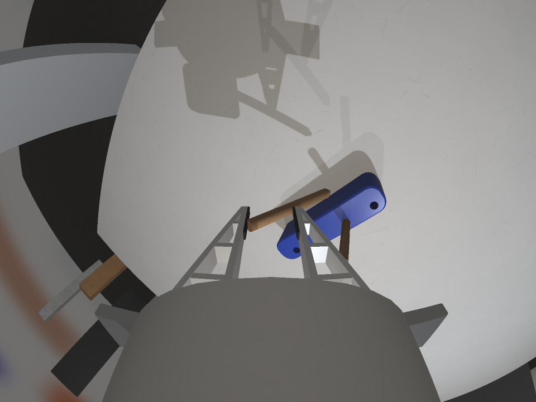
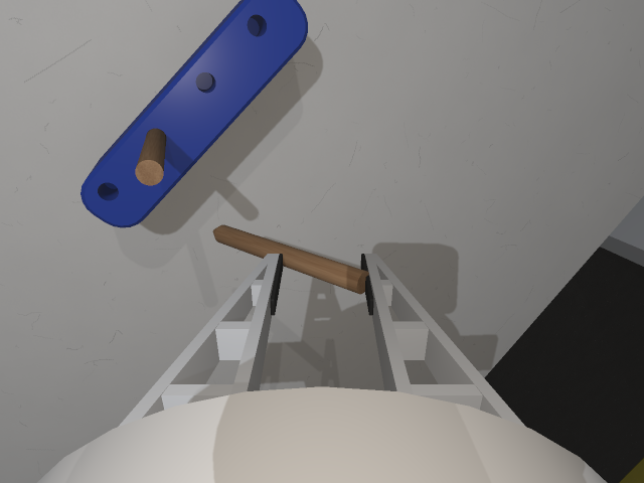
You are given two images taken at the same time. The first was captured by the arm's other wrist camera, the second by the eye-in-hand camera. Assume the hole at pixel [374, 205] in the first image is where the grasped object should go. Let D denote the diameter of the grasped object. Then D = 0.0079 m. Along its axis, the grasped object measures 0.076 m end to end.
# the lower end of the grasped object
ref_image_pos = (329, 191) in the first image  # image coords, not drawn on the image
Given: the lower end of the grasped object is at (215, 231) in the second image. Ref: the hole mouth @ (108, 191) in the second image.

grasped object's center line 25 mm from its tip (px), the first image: (308, 200)
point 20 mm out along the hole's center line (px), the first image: (376, 216)
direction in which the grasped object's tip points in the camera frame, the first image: [0.79, -0.29, 0.54]
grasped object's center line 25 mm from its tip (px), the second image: (255, 245)
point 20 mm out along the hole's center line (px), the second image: (101, 206)
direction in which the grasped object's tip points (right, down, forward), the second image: [-0.79, -0.24, 0.57]
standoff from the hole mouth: 19.7 mm
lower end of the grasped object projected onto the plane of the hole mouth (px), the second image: (211, 215)
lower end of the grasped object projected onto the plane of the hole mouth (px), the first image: (331, 182)
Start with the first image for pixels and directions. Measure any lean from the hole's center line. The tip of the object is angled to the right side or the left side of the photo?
It is angled to the right side.
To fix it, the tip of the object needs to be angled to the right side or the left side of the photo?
It needs to be angled to the left side.
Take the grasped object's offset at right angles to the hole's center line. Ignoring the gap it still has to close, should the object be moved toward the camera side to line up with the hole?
No
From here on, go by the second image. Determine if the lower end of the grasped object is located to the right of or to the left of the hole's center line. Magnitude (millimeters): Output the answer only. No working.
44.0 mm right
